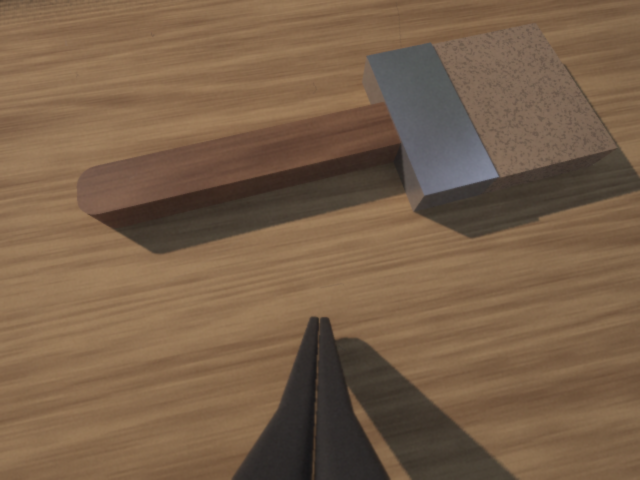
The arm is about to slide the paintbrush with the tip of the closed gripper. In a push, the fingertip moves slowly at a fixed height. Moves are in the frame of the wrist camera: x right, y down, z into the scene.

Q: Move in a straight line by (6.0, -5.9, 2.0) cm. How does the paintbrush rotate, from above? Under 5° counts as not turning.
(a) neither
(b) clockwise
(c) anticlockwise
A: c

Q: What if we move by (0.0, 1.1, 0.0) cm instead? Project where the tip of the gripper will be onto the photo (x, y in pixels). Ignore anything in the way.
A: (318, 363)
